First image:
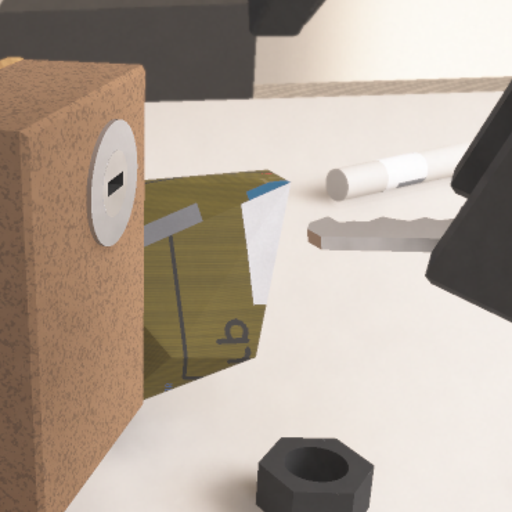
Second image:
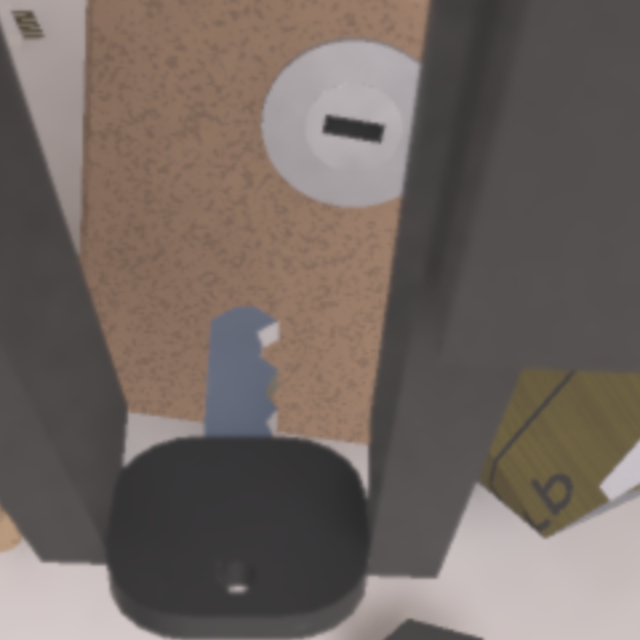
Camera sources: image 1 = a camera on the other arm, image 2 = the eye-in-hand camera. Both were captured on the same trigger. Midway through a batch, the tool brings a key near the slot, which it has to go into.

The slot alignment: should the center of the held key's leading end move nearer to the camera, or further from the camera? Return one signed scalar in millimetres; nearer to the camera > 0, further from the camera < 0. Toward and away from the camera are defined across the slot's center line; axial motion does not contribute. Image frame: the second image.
-1

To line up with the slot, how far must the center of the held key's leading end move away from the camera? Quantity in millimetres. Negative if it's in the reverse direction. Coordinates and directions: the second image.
1

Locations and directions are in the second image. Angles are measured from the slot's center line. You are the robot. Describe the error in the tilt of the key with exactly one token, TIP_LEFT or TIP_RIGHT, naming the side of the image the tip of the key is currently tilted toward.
TIP_LEFT

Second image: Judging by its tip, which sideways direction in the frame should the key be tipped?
Right

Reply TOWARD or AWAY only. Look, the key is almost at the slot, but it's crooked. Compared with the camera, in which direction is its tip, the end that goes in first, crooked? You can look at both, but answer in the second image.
AWAY

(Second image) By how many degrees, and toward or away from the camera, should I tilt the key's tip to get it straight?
5 degrees, toward the camera.
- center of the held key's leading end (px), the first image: (308, 232)
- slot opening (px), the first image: (115, 183)
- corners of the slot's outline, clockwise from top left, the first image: (107, 182), (122, 170), (123, 184), (107, 197)
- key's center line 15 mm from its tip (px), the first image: (392, 233)
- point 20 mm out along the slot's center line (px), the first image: (204, 192)
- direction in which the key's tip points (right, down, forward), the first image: [-0.90, -0.05, 0.43]
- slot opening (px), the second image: (353, 128)
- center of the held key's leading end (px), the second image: (246, 315)
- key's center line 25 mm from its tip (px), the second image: (242, 445)
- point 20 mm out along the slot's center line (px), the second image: (353, 209)
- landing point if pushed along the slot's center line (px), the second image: (262, 120)
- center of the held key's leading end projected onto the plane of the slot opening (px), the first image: (91, 207)

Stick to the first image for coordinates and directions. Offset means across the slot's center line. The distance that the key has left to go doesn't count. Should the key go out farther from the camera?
Yes

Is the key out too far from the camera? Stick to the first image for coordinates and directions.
No
